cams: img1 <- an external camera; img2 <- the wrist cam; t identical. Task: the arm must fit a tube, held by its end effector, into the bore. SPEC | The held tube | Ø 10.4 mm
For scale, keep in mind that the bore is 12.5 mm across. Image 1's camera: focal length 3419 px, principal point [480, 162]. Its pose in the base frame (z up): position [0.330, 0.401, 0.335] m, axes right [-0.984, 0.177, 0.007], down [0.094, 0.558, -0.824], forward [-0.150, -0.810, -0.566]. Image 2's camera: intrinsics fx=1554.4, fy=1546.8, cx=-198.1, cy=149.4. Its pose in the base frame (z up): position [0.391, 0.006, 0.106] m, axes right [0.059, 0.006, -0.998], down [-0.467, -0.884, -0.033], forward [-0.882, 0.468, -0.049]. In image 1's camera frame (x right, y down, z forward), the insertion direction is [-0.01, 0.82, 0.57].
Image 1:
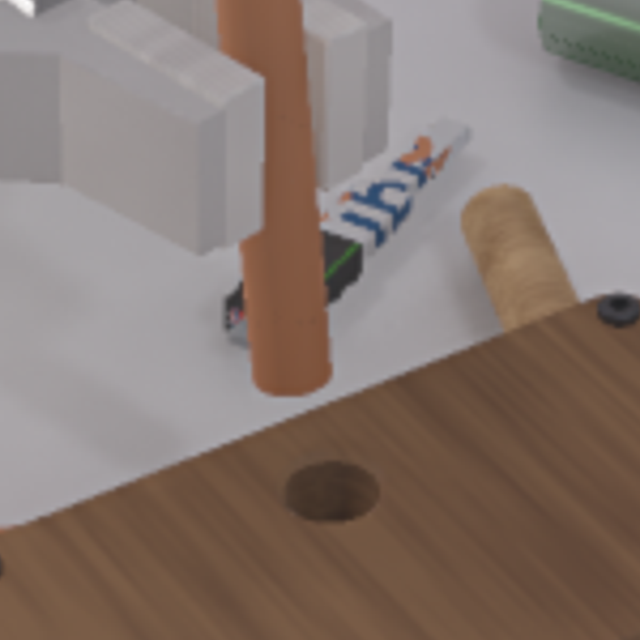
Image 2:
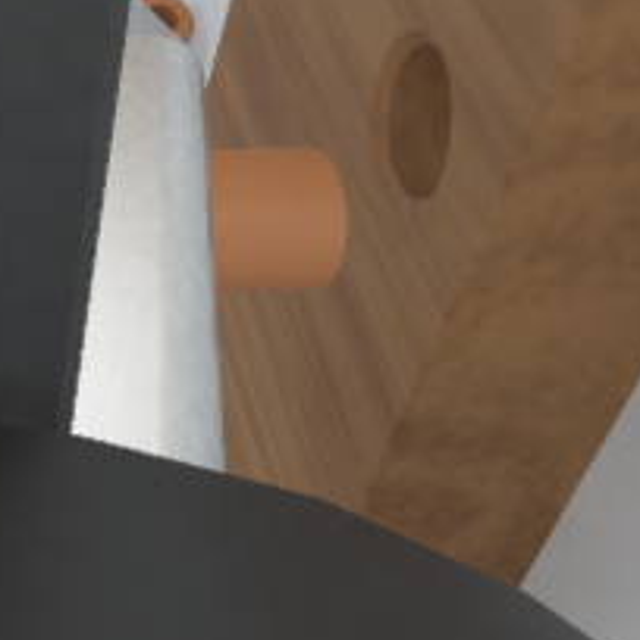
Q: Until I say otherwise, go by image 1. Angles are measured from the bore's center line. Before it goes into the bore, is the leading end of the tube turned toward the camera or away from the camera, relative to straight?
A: toward

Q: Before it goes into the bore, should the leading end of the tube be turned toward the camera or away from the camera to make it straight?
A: away

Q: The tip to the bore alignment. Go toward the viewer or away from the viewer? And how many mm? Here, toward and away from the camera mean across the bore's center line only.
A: toward, 10.0 mm

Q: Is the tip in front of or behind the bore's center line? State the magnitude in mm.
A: behind, 10.0 mm

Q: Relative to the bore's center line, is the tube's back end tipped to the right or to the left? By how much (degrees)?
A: left, 2.9°

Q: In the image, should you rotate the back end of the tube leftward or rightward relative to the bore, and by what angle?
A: Rightward, 2.9°
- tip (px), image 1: [292, 374]
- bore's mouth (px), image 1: [331, 485]
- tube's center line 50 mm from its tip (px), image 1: [261, 32]
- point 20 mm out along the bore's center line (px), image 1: [328, 362]
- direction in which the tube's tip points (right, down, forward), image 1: [0.05, 0.86, 0.51]
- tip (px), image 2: [313, 218]
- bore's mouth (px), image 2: [408, 121]
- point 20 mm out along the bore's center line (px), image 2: [158, 112]
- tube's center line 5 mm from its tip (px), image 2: [248, 219]
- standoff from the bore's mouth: 10.4 mm
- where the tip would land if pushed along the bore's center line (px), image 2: [452, 222]
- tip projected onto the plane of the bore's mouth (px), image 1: [294, 438]

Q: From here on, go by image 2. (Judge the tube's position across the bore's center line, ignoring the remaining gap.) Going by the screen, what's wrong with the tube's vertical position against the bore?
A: It's low

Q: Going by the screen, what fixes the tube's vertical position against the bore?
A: Bring it higher
